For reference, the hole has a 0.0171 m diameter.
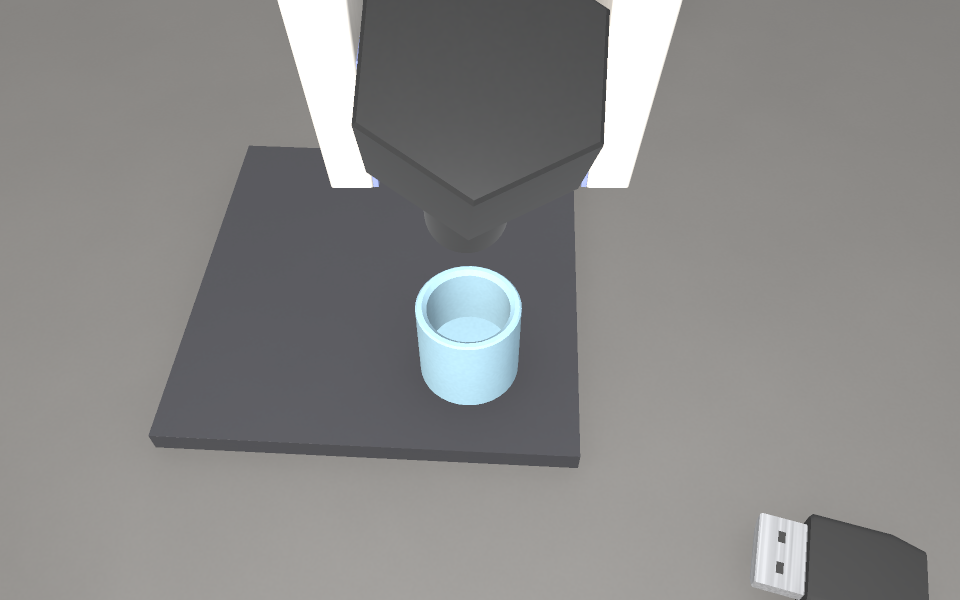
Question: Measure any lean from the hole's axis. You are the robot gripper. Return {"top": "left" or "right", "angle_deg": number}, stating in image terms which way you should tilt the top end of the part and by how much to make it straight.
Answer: {"top": "left", "angle_deg": 2}
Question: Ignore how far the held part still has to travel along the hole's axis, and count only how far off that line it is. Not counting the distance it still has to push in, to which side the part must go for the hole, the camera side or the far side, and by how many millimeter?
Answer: To the camera side, 12.1 mm.
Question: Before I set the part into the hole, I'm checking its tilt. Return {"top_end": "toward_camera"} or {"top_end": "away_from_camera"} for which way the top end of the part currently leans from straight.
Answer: {"top_end": "toward_camera"}
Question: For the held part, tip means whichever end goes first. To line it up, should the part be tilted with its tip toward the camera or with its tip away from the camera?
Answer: Tilt it 30° with its tip toward the camera.
